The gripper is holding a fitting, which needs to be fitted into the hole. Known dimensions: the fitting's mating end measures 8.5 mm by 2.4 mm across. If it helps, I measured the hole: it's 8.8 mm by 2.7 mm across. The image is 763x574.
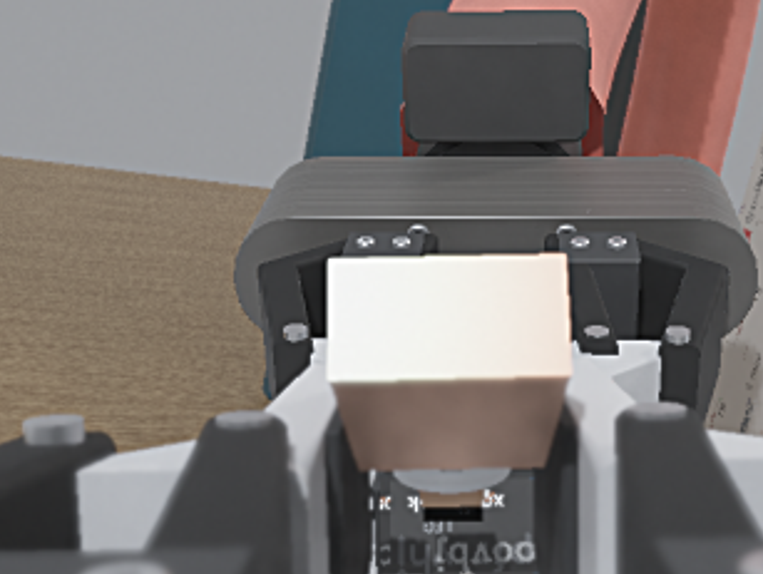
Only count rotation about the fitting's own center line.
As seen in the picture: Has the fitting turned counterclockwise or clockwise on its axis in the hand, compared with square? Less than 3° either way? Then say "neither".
neither
